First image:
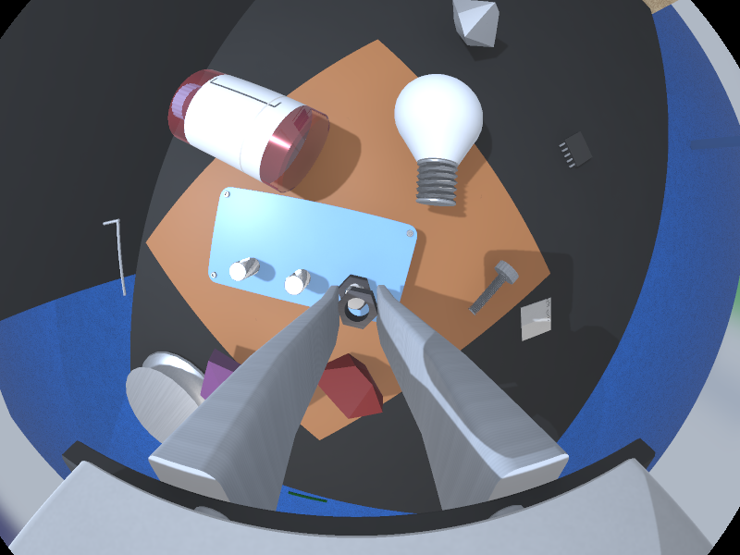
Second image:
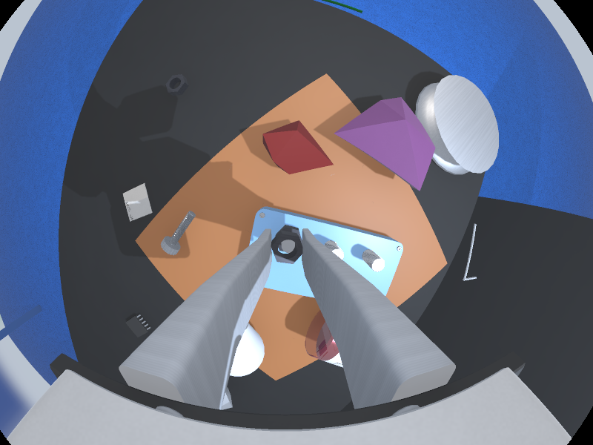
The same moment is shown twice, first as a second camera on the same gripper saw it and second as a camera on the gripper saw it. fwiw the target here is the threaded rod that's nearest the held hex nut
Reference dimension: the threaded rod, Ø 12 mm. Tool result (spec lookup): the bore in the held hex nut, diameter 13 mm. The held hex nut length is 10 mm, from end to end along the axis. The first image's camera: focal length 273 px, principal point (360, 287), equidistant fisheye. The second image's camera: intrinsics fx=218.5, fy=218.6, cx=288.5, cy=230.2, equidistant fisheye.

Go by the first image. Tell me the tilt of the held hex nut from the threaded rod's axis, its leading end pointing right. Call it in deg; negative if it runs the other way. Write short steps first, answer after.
Leading end at (359, 304)
10 mm back along its center line: (356, 309)
If it were straight, that would be at (359, 310)
The difference has a component of 2.6 px left
At about 1.93 px/mm, that's 2.6 / 1.93 = 1.3 mm
Its back end leans asin(1.3 / 10) = 7° that way, so its leading end points right
So: 7
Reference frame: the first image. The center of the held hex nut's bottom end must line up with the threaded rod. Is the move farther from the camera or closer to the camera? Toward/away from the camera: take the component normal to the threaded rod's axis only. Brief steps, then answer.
The first image: leading end at (359, 304), threaded rod at (354, 299)
The second image: leading end at (285, 244), threaded rod at (289, 245)
Let g be the gap along the axis, d the offset away from the first image's camera, and s the offset to the right in the first image
s ≈ 2.4 mm
In the first image it looks 2.7 mm out along the axis: 0.26 g + 0.96 d - 0.03 s = 2.7
In the second image it looks -0.6 mm out along the axis: 0.28 g - 0.96 d - 0.05 s = -0.6
Solving: g = 4.2 mm, d = 1.7 mm
So: closer
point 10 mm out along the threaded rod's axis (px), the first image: (354, 304)
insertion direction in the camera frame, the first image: [-0.01, -0.22, 0.98]
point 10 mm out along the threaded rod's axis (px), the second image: (289, 249)
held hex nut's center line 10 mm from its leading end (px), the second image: (287, 249)
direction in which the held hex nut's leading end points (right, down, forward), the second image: [-0.15, -0.22, 0.96]
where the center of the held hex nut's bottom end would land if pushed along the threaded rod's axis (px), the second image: (285, 243)
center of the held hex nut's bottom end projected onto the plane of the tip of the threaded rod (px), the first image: (359, 302)
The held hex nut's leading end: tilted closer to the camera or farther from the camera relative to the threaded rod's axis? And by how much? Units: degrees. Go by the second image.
1° closer
